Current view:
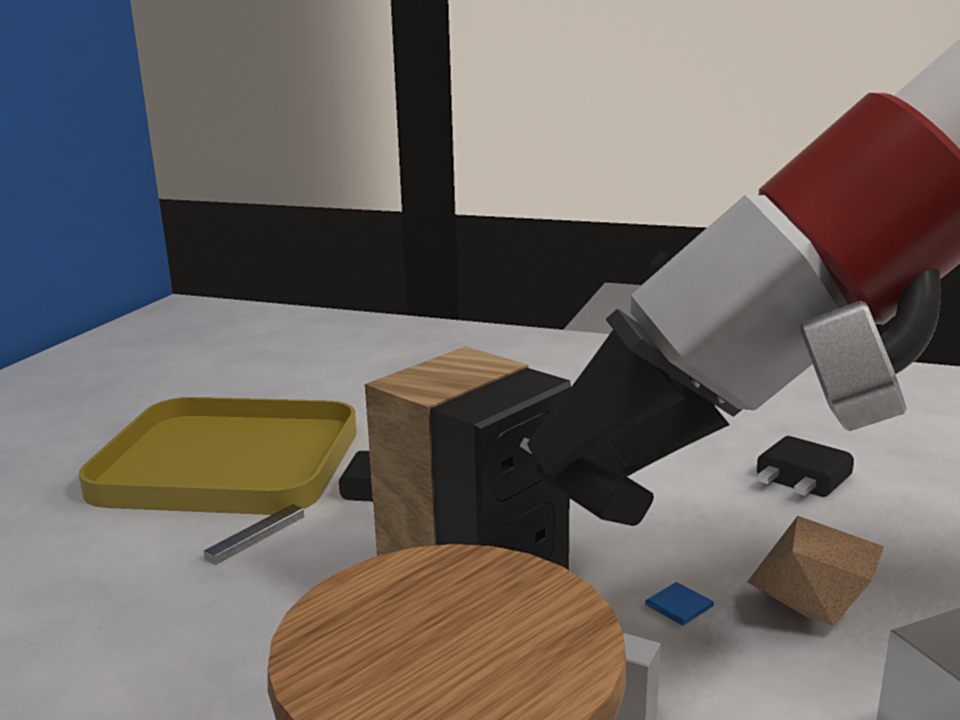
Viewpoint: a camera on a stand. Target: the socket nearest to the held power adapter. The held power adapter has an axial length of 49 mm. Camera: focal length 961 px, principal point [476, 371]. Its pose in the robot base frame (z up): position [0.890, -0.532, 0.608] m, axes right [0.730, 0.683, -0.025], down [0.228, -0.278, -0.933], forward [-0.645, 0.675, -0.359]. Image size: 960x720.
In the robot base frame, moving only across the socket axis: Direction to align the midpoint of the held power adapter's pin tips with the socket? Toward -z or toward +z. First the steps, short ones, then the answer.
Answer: Move toward the bottom of the picture ≈ 5.7 mm, along [0.00, -0.54, -0.84]
Move away from the viewer ≈ 3.5 mm, along [0.00, 0.84, -0.54]
z: 5.7 × -0.84 + 3.5 × -0.54 = -6.7 mm
=> -z
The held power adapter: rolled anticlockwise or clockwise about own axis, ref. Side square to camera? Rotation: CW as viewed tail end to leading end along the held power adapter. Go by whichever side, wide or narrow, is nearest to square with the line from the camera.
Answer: Anticlockwise
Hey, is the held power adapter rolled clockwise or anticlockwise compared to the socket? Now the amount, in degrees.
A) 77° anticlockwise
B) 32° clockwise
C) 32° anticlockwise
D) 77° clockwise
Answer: B
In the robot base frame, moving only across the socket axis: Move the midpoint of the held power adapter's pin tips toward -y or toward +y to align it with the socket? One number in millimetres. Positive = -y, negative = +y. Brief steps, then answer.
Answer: Move toward the bottom of the picture ≈ 5.7 mm, along [0.00, -0.54, -0.84]
Move away from the viewer ≈ 3.5 mm, along [0.00, 0.84, -0.54]
y: 5.7 × -0.54 + 3.5 × 0.84 = -0.1 mm
=> +0.1
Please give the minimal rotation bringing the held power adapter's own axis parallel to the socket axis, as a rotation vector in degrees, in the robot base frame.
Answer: [0, -14, -1]
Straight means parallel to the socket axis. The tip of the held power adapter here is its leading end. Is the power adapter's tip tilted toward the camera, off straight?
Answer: Yes.
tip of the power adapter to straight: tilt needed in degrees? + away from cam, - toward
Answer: +8°
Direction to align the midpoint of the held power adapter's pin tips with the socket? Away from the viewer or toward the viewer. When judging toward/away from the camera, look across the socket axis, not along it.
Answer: Away
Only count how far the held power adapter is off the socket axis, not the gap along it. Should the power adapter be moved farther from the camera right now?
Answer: Yes
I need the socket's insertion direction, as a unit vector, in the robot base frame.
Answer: [-1.00, 0.00, 0.00]
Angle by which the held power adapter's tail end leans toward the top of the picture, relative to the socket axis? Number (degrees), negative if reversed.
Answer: -12
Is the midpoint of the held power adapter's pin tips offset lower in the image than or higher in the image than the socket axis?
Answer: Higher
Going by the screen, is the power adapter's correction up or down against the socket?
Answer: The correction is down on the screen.
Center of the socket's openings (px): [524, 456]
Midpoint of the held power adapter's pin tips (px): [536, 446]
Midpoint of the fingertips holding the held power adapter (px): [565, 469]
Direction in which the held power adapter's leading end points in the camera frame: [-0.72, -0.45, 0.53]
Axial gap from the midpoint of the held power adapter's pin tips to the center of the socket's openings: 6.4 mm
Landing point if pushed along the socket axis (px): [524, 442]
